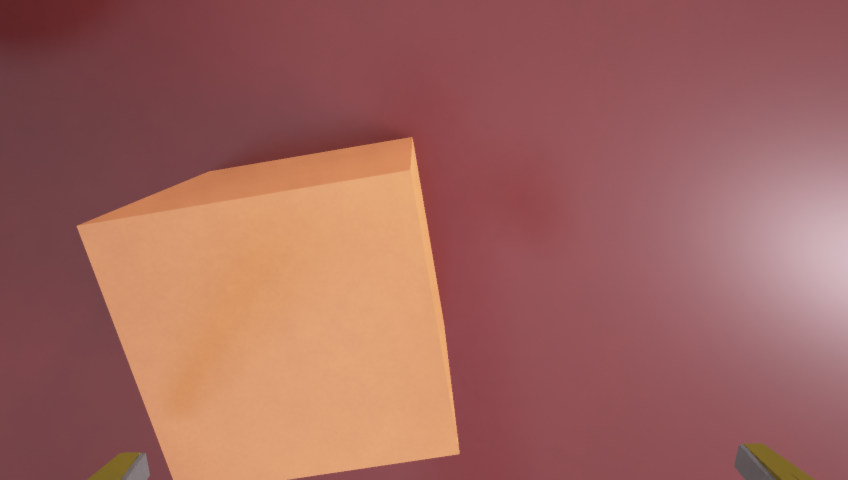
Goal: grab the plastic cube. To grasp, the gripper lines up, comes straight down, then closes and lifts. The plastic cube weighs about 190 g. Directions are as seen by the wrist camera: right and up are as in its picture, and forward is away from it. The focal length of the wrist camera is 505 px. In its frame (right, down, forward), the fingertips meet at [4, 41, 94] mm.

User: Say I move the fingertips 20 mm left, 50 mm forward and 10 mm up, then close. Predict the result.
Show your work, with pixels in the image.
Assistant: Open fingertips: [173, 348] and [556, 344]
Their height above the table: 17 mm
Way in: clear.
The fingers overlap it by 43 mm from their tips.
Width at the pads: 60 mm
Once gripped, the pads press on it about 15° from head-on.
Weight: about 190 g
Center of mass: [313, 289], 25 mm horizontally from the middle of where it's gripped
The pads can hold that.
Answer: It's held firmly, and lifts cleanly.

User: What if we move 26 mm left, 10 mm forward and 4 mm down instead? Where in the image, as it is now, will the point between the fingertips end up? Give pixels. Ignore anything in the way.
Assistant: [314, 456]
